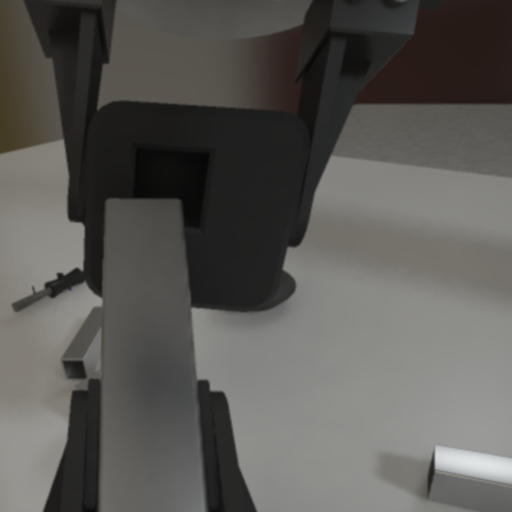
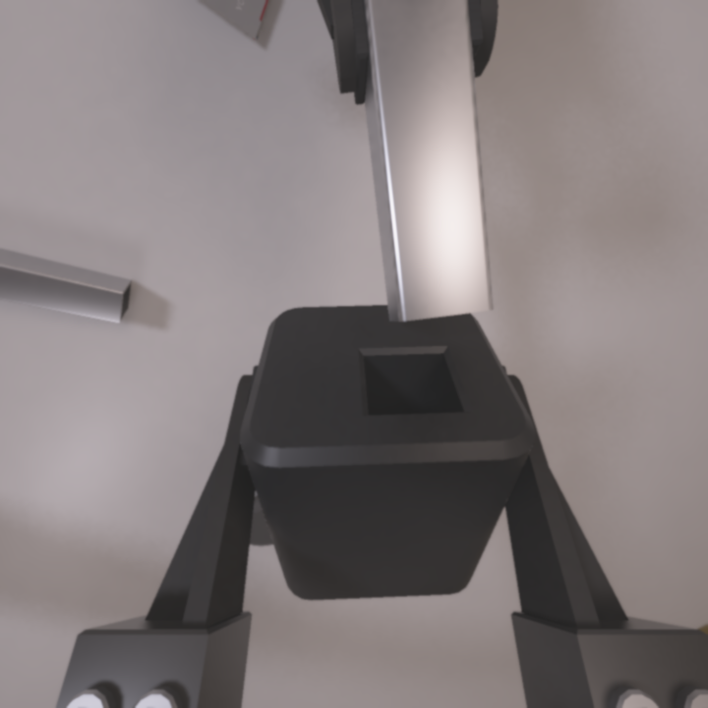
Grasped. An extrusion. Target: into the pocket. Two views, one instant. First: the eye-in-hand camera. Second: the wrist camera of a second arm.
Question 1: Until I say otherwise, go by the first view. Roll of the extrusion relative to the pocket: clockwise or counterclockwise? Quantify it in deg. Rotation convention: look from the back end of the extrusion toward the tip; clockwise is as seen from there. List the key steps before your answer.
Across its tip, its midline runs from [105, 227] to [178, 228]
Matched to the pocket, that would run from [105, 227] to [178, 229]
So it's rolled about 2° counterclockwise
So: counterclockwise, 2 deg

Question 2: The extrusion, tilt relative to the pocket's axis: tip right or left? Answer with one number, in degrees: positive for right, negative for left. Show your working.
Tip at [141, 228]
50 mm back along its center line: [148, 463]
If it were straight, that would be at [124, 319]
The difference has a component of 24.2 px right
At about 7.5 px/mm, that's 24.2 / 7.5 = 3.2 mm
Its back end leans asin(3.2 / 50) = 4° that way, so its tip points left
So: -4

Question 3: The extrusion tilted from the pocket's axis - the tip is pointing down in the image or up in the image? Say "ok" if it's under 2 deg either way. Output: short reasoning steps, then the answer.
Tip at [141, 228]
50 mm back along its center line: [148, 463]
If it were straight, that would be at [124, 319]
The difference has a component of 170.6 px down in the image
At about 6.38 px/mm, that's 170.6 / 6.38 = 26.7 mm
Its back end leans asin(26.7 / 50) = 32° that way, so its tip points up in the image
So: up

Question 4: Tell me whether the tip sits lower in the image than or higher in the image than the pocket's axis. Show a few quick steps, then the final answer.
Tip at [141, 228], pocket at [169, 190]
Gap along the axis ≈ 8.2 mm
Pushed straight in, it lands at [143, 220]
Its miss has a component of 30.7 px down in the image
Scale that way ≈ 4.79 px/mm
Offset = 30.7 / 4.79 = 6.4 mm
So: lower
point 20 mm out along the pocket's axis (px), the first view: [170, 205]
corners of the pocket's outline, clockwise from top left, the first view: [136, 148], [210, 153], [200, 229], [130, 224]
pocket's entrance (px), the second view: [409, 377]
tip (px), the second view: [436, 315]
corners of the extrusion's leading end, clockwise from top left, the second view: [388, 320], [464, 311], [495, 309], [399, 321]
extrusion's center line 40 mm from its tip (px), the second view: [411, 69]
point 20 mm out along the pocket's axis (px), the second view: [421, 270]
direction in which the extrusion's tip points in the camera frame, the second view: [0.12, 0.99, 0.12]
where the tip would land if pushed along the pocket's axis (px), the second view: [430, 352]

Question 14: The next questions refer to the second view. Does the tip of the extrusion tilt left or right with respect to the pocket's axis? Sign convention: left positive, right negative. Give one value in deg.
-13
